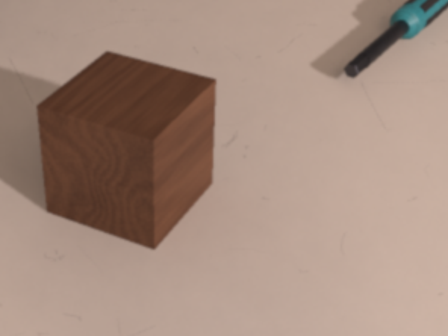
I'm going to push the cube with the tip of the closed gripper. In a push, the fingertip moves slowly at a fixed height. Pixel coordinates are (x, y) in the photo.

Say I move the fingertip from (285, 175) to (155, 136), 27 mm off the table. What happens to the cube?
It slides along with almost no turn.

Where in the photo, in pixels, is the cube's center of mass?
(129, 146)
